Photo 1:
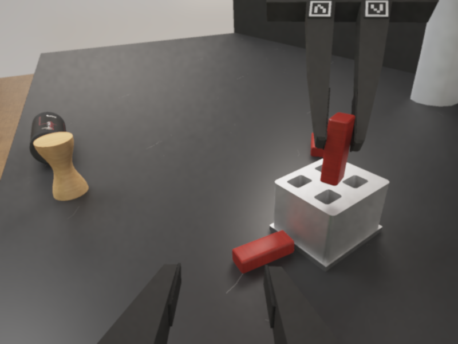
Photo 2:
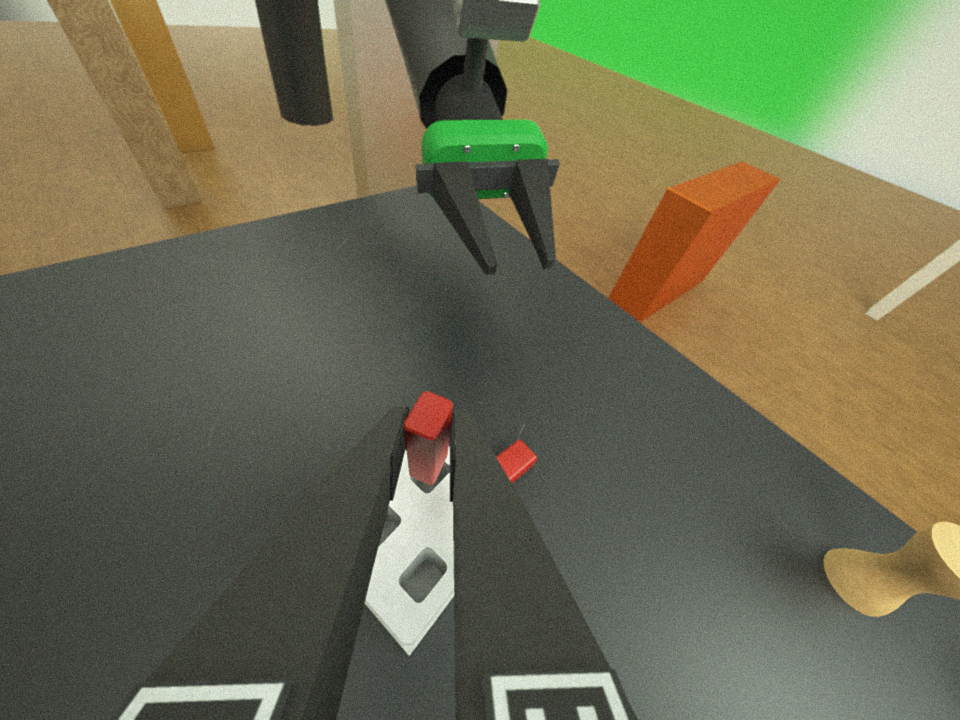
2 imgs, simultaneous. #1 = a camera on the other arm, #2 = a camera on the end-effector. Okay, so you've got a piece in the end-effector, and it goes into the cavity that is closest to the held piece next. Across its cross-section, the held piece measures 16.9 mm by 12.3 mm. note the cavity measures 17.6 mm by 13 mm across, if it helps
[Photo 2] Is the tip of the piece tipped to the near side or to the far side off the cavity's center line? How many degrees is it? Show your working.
If it were straight, the piece would be seen about 23° from end-on
It's seen about 22° from end-on
Its rear end leans 23 - 22 = 1° to the near side, so its tip points to the far side
Answer: Far side, 1 degree

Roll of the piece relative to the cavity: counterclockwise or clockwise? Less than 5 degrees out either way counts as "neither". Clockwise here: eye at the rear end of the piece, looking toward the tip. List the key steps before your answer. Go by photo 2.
Across its tip, its midline runs from (417, 459) to (439, 468)
Matched to the cavity, that would run from (420, 456) to (437, 472)
So it's rolled about 18° counterclockwise
Answer: Counterclockwise

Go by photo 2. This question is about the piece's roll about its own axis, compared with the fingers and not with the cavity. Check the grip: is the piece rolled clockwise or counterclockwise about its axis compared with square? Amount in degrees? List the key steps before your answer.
Across its tip, its midline runs from (417, 459) to (439, 468)
Square in the fingers, that would run from (416, 463) to (441, 464)
So it's rolled about 23° clockwise
Answer: Clockwise, 23 degrees

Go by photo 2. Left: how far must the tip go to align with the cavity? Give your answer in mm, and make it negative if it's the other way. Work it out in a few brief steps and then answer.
Tip at (428, 463), cavity at (430, 472)
Gap along the axis ≈ 13.5 mm
Pushed straight in, it lands at (427, 475)
Its miss has a component of 2.6 px left
Scale that way ≈ 2.13 px/mm
Offset = 2.6 / 2.13 = 1.2 mm
Answer: -1.2

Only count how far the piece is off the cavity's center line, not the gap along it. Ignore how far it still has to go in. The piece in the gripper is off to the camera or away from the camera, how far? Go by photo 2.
To the camera, 1.4 mm.

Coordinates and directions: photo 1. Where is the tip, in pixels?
(331, 179)

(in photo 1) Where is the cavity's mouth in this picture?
(327, 196)

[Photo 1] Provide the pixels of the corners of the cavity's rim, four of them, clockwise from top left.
(312, 197), (328, 188), (343, 196), (327, 205)

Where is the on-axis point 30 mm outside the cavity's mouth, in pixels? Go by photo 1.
(332, 159)

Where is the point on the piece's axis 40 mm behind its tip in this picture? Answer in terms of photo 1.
(341, 124)

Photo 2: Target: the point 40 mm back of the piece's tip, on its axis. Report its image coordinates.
(428, 420)

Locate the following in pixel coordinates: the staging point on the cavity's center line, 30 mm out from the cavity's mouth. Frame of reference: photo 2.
(433, 444)

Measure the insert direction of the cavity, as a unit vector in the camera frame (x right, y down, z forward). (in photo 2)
[-0.14, 0.63, 0.77]

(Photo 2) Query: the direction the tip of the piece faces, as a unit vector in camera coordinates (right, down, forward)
[-0.11, 0.61, 0.78]

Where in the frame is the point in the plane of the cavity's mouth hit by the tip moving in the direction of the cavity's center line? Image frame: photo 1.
(329, 195)

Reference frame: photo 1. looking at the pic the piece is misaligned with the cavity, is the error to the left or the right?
to the right

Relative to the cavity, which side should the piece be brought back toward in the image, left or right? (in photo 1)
Left
